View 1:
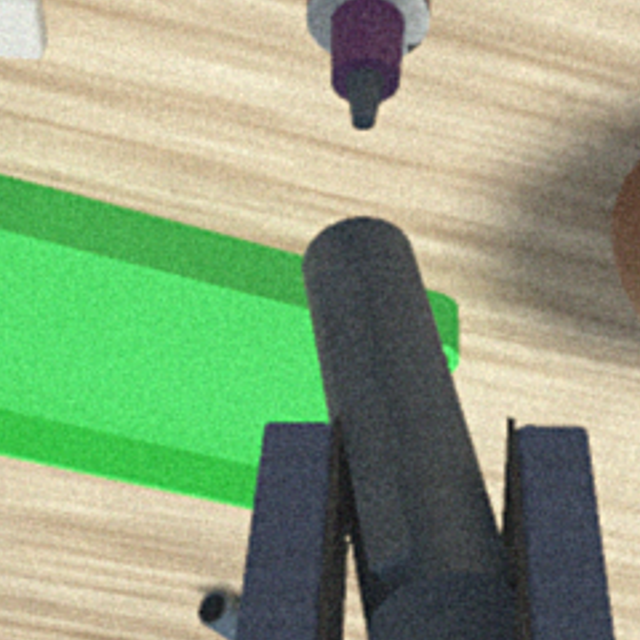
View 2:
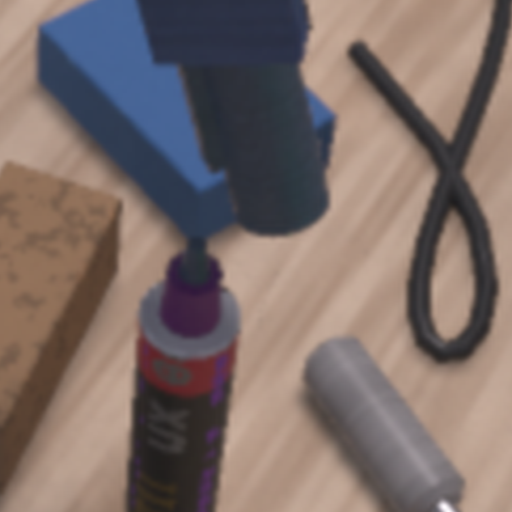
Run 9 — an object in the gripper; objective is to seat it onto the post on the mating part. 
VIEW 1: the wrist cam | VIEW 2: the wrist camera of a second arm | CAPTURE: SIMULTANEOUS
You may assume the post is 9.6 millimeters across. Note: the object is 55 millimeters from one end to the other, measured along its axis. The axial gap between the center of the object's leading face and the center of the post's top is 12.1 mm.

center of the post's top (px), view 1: (363, 123)
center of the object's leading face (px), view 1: (357, 262)
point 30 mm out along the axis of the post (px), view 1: (354, 334)
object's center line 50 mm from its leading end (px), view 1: (436, 586)
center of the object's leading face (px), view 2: (283, 208)
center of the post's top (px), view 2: (197, 243)
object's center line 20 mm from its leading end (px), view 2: (255, 93)
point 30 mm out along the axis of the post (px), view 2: (211, 107)
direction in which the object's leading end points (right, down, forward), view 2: [0.23, 0.80, 0.56]
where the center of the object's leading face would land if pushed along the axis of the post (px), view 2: (275, 260)
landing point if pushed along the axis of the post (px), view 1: (361, 185)

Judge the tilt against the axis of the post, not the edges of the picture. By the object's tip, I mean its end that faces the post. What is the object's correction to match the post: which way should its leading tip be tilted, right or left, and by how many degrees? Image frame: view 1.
Right, 9 degrees

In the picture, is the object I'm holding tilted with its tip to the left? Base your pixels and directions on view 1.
Yes

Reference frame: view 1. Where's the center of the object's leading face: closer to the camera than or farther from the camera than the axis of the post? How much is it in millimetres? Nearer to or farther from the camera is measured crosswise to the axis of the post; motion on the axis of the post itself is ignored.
farther, 11.7 mm

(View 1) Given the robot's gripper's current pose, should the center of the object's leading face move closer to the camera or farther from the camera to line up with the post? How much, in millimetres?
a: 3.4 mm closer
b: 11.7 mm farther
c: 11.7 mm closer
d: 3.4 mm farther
c

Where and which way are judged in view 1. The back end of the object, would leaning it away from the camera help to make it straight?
Yes

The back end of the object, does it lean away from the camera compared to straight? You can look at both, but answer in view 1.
No

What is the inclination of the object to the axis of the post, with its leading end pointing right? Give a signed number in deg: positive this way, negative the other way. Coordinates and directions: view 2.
+17
